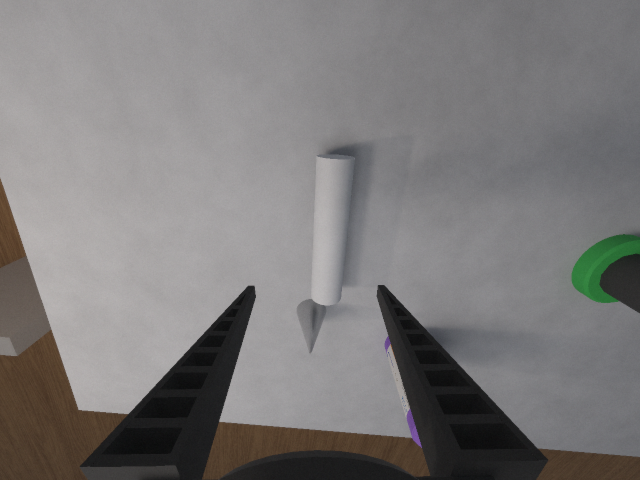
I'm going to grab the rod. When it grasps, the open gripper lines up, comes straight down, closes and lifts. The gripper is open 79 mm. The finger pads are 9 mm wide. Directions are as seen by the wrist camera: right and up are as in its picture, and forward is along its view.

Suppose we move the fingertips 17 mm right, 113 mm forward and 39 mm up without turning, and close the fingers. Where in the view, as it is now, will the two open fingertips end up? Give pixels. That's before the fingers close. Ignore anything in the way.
[297, 234] and [370, 234]

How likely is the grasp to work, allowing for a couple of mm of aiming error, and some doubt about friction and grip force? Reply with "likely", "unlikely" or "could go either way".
could go either way
